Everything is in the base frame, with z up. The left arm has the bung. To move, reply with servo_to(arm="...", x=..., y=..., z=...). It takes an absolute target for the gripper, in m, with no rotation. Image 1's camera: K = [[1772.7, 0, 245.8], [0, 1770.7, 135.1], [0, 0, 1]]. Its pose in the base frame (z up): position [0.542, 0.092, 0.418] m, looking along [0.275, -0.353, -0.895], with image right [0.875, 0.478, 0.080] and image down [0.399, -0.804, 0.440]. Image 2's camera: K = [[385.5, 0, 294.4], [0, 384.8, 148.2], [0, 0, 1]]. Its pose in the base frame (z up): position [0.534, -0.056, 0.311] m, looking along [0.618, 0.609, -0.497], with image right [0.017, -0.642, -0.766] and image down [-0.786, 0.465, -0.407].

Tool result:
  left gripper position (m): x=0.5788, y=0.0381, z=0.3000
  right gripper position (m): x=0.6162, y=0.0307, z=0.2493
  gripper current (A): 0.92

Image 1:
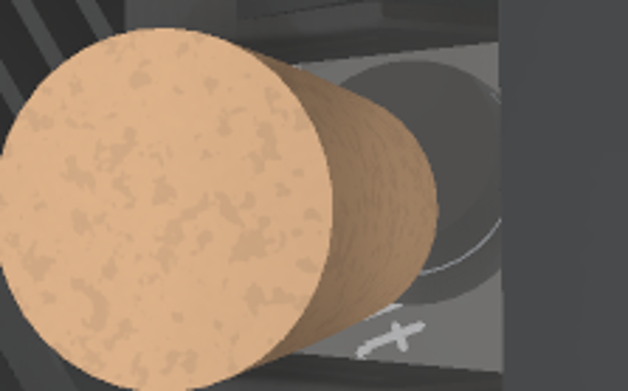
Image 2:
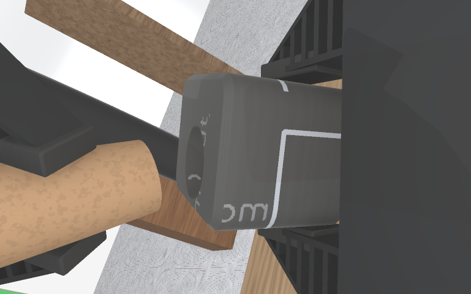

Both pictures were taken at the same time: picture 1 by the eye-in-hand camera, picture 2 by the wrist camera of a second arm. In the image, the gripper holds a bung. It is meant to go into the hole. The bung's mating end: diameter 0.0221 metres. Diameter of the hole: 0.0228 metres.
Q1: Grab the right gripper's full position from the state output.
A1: x=0.6162, y=0.0307, z=0.2493
